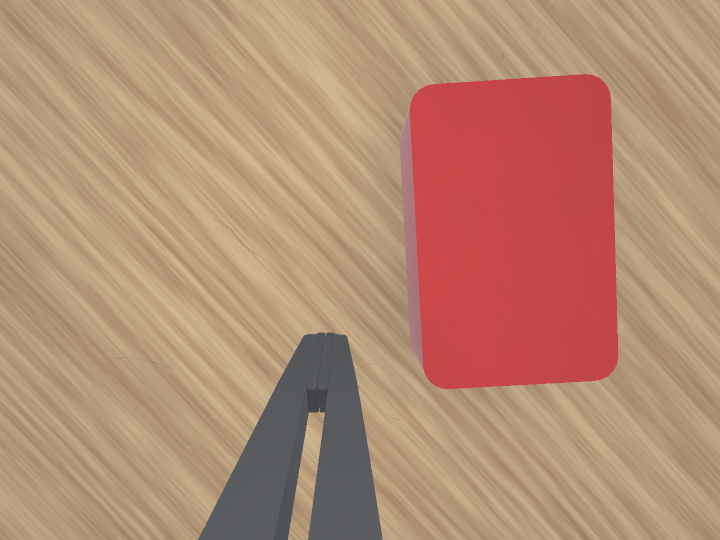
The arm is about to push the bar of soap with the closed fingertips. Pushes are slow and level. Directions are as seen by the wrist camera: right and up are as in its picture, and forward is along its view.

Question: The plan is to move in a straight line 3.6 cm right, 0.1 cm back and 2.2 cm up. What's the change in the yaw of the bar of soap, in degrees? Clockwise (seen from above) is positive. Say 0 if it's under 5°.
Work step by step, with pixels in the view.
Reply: The push goes from (326, 343) to (452, 267).
In the view, it goes mostly right.
The center of mass is at (497, 237). Projected to the push's height, it's at (508, 235).
The push's line passes through the center of mass.
Pushing right, through the center of mass, slides it with almost no turn.
Answer: 0
